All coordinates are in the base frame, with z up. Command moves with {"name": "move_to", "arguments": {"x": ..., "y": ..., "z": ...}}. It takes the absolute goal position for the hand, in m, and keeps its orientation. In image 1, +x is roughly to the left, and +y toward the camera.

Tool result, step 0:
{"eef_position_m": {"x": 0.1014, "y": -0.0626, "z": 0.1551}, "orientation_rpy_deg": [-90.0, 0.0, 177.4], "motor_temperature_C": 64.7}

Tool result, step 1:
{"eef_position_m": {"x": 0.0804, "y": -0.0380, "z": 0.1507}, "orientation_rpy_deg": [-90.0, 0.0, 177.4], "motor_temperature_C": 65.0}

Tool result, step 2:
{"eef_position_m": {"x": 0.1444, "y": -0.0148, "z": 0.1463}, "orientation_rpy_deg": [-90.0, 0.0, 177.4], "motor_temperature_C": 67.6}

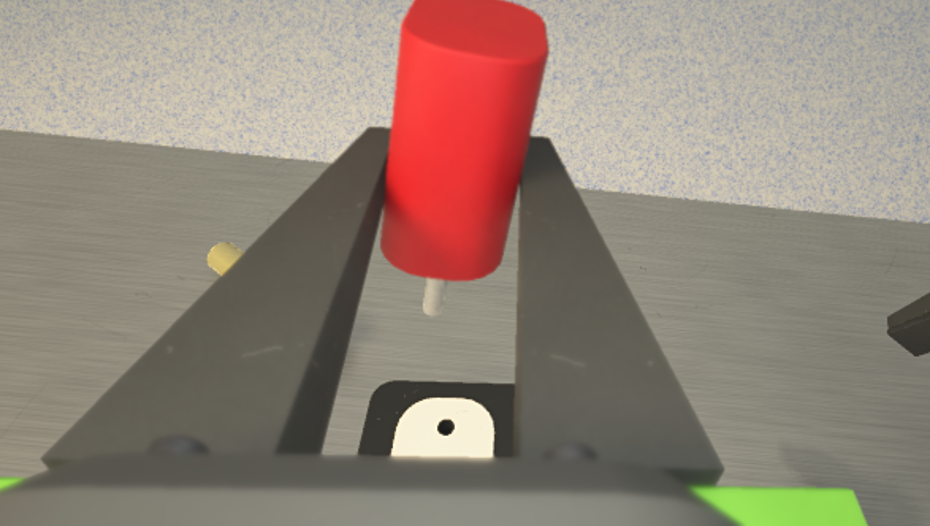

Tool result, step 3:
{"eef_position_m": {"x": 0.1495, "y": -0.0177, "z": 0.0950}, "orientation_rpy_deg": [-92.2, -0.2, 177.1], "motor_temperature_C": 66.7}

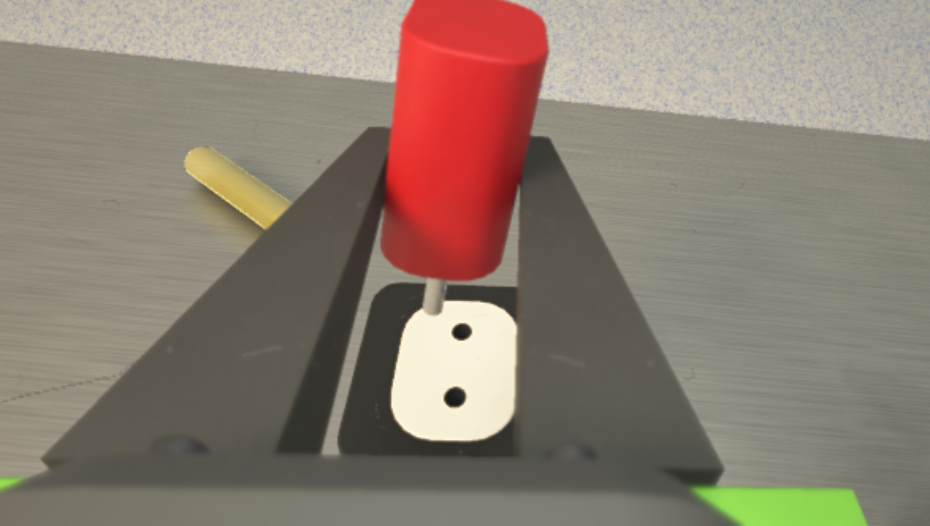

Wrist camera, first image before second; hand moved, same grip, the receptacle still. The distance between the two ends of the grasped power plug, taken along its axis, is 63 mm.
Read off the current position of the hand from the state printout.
{"x": 0.1495, "y": -0.0177, "z": 0.0950}
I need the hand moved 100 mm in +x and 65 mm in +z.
{"name": "move_to", "arguments": {"x": 0.2495, "y": -0.0177, "z": 0.1600}}
